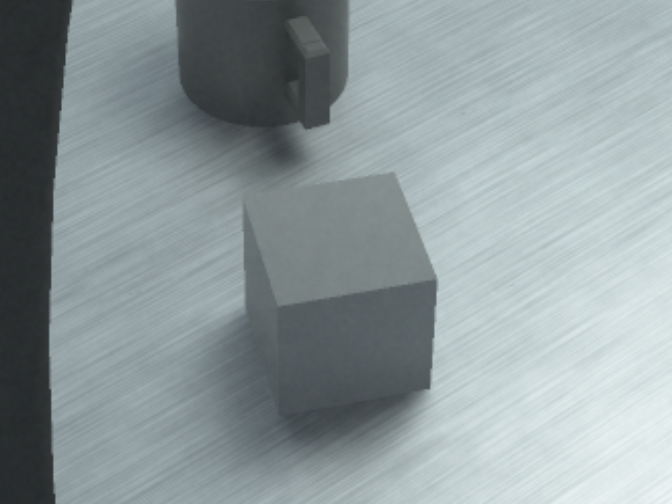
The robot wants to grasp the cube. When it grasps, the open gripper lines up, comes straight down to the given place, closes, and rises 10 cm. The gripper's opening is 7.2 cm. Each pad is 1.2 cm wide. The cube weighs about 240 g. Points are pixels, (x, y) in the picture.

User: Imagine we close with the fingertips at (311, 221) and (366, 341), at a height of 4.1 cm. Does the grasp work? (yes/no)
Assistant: yes
